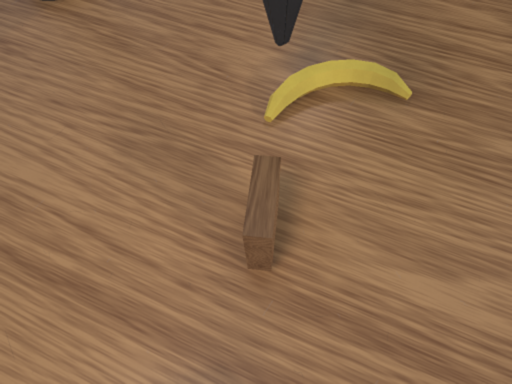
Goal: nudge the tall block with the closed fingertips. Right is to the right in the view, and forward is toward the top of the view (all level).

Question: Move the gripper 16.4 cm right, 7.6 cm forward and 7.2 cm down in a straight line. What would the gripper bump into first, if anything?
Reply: Nothing
